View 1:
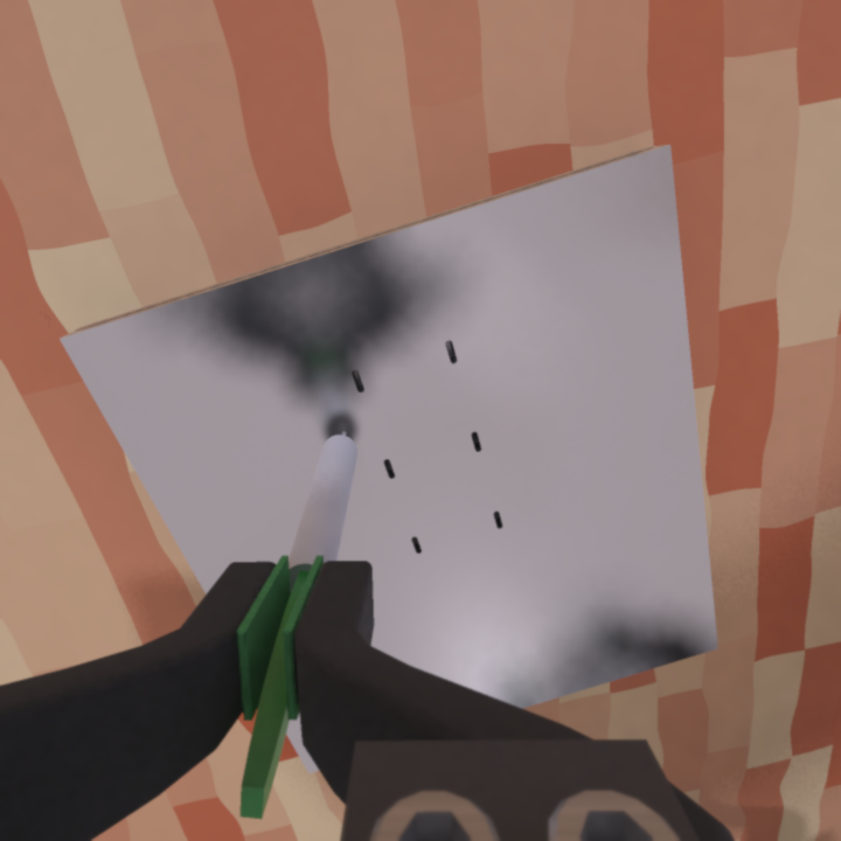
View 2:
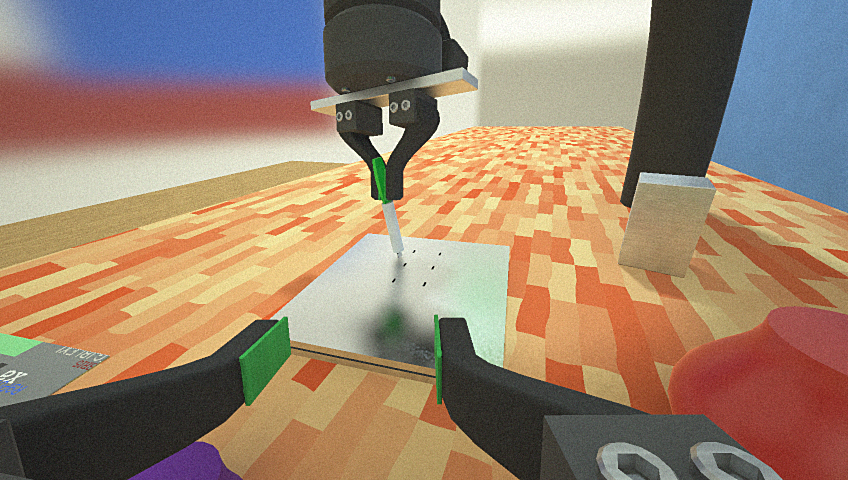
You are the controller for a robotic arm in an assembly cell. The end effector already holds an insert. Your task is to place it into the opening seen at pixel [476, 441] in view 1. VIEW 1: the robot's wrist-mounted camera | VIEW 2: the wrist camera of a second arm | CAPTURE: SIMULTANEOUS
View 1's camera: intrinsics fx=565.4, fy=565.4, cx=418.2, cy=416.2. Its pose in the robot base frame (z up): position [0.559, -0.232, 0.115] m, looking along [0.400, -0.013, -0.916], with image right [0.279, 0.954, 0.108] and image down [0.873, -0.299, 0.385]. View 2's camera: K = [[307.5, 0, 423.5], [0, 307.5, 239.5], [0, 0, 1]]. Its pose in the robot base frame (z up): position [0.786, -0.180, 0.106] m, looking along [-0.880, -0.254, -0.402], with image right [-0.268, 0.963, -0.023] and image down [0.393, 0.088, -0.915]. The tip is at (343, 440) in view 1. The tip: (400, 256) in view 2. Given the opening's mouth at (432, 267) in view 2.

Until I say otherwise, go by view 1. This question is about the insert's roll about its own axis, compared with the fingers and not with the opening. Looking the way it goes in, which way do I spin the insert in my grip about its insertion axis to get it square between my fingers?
Counterclockwise
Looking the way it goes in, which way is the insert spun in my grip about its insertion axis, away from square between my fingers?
Clockwise
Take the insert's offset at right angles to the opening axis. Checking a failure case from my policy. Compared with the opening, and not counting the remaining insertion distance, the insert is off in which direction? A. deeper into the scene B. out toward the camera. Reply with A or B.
B
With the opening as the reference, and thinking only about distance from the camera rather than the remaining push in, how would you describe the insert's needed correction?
Further from the camera
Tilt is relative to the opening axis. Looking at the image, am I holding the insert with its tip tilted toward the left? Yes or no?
No
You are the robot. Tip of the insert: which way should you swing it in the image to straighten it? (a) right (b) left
b
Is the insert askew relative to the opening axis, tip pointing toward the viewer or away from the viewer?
toward
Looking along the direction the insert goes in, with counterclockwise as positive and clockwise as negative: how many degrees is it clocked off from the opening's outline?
-26°
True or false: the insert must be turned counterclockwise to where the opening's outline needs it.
True
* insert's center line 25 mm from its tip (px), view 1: (323, 517)
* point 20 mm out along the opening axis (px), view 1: (498, 489)
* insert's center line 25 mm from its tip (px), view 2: (392, 224)
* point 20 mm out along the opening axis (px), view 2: (432, 239)
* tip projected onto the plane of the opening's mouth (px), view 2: (400, 257)
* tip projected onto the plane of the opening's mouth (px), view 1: (343, 439)
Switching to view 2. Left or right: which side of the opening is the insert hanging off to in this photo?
left
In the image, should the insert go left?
No
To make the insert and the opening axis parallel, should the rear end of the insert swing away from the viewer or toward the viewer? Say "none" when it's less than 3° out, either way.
none
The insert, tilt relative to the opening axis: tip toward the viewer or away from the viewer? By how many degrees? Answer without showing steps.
1° away
